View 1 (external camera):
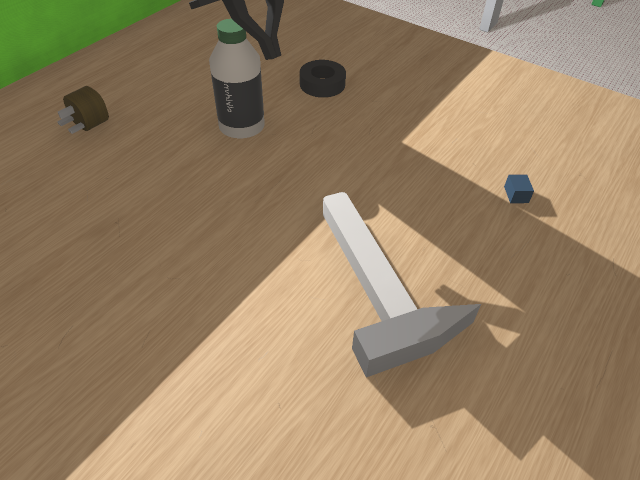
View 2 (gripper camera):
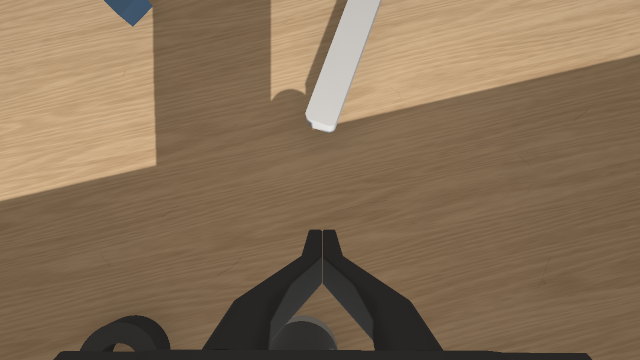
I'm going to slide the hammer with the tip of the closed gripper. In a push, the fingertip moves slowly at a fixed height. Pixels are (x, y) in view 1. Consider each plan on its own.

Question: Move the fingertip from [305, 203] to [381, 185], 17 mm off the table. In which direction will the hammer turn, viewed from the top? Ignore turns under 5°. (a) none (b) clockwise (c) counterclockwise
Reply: b

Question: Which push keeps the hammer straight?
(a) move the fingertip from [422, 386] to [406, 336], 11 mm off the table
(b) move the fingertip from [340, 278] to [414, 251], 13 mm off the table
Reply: (a)
